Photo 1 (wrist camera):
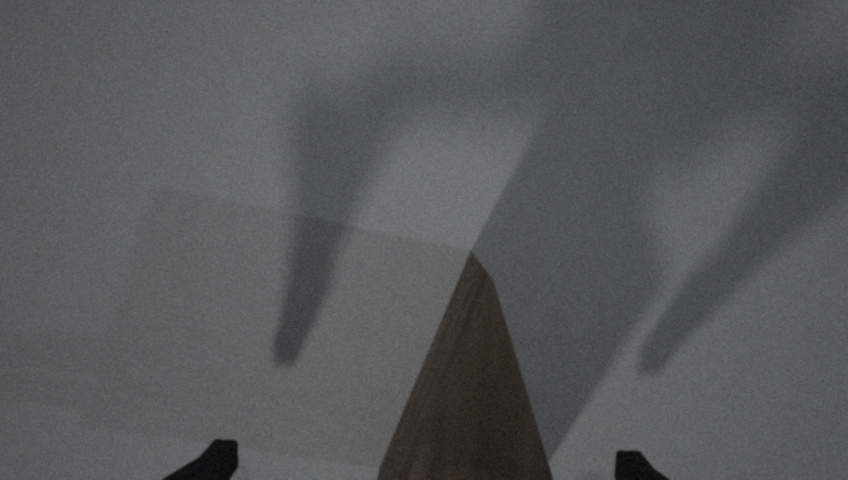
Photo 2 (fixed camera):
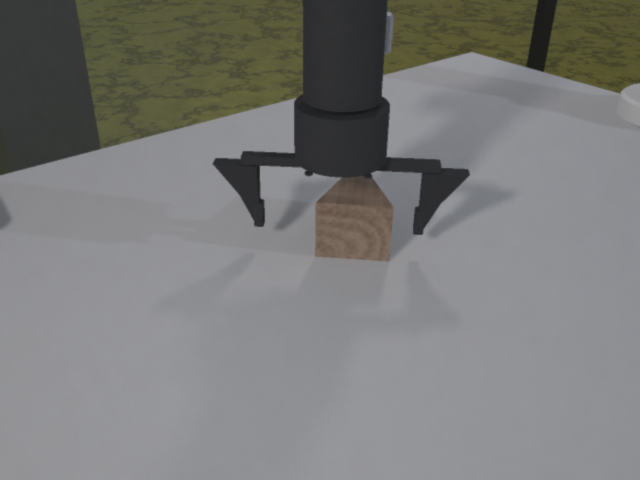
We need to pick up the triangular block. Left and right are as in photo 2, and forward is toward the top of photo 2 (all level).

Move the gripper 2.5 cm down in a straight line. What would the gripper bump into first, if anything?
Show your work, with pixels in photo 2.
Path of the gripper's tip: (338, 228) to (337, 260)
Height above the table: 1.4 cm to -1.1 cm
After 1.5 cm, a finger hits the table at (420, 254).
Answer: The table
